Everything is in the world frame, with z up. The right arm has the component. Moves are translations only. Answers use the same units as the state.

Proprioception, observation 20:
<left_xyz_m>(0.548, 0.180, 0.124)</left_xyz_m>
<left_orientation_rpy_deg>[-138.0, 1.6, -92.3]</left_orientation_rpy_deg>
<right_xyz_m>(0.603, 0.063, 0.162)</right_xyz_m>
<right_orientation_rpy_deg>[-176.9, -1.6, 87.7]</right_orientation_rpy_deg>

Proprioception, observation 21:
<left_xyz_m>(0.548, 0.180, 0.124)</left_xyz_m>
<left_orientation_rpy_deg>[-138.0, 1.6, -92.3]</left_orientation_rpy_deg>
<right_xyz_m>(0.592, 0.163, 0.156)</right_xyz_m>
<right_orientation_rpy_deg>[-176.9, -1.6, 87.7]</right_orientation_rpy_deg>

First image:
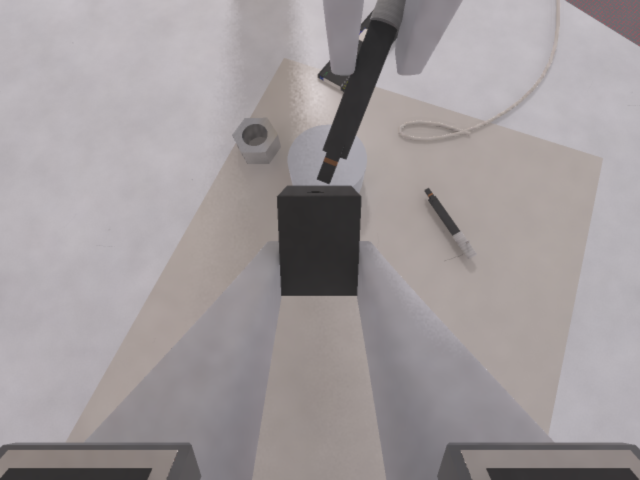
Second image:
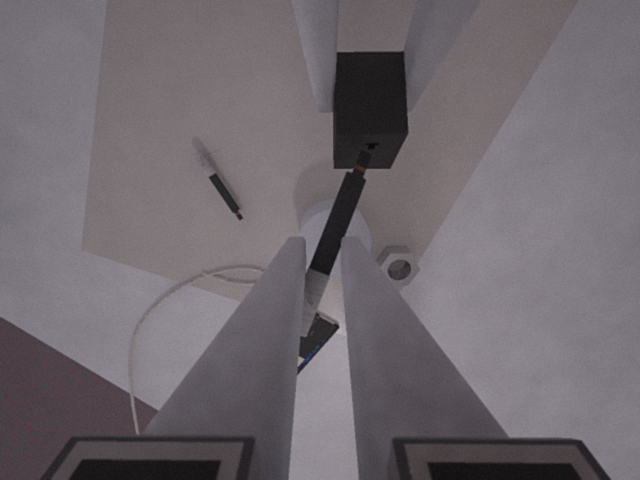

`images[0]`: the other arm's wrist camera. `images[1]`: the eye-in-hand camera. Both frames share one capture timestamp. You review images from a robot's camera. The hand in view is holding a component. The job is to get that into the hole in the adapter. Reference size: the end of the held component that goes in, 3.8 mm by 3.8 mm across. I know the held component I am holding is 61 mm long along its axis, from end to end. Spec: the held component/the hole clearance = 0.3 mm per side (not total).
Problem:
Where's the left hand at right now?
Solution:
(0.548, 0.180, 0.124)
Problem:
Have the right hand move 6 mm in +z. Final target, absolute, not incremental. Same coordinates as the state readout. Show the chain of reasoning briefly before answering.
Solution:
Now at (0.592, 0.163, 0.156)
Move by (0.000, 0.000, 0.006)
x: 0.592 + 0.000 = 0.592
y: 0.163 + 0.000 = 0.163
z: 0.156 + 0.006 = 0.162
So: (0.592, 0.163, 0.162)
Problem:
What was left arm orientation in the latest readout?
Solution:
[-138.0, 1.6, -92.3]
